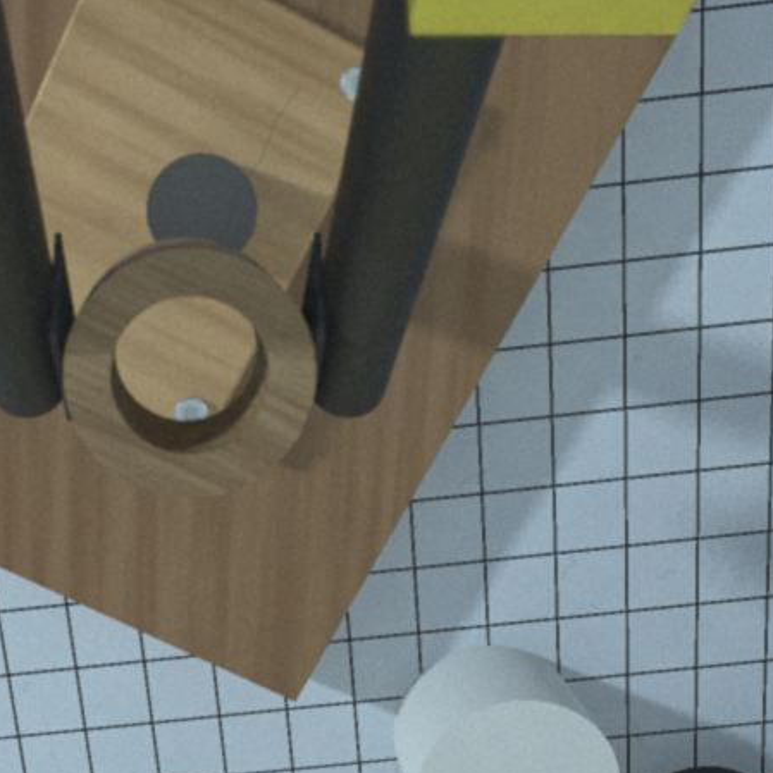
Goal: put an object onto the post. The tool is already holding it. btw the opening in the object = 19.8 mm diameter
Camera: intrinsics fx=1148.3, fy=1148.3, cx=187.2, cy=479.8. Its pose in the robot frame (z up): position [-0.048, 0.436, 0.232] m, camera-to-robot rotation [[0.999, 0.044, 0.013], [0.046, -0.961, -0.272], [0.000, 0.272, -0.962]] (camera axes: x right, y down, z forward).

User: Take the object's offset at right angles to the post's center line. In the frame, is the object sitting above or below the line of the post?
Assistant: Below
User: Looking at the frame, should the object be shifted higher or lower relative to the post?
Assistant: Higher
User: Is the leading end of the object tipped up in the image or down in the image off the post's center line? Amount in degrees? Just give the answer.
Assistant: 0°
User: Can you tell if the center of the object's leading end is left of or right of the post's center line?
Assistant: left
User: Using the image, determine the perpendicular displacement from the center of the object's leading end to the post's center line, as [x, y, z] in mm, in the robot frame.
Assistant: [1.4, 18.8, 0.0]
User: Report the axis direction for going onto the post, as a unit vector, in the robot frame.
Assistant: [0.00, 0.00, -1.00]
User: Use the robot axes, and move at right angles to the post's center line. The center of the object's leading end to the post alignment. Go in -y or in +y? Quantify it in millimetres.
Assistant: +y, 19 mm
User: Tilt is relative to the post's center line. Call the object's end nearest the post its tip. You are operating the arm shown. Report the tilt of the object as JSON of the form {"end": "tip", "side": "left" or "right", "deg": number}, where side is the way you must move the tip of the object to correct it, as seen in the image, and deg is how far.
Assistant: {"end": "tip", "side": "right", "deg": 2}
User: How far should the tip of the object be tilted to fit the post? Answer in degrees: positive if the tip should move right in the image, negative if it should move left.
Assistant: +2°
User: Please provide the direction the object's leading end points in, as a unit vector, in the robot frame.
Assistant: [-0.03, 0.00, -1.00]
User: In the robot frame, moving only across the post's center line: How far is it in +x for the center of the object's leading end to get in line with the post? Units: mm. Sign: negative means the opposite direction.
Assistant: 1
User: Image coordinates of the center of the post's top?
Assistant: [201, 210]
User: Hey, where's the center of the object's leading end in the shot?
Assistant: [186, 351]
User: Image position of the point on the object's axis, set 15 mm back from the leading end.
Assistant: [188, 370]
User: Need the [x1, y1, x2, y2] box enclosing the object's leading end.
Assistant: [74, 237, 296, 458]
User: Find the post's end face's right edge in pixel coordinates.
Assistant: [257, 210]
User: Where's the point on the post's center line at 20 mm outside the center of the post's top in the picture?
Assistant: [203, 218]
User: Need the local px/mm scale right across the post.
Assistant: 6.9
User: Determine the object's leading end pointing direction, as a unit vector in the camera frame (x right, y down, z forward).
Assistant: [-0.03, -0.27, 0.96]
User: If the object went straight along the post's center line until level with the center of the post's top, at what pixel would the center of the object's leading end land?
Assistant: [186, 339]
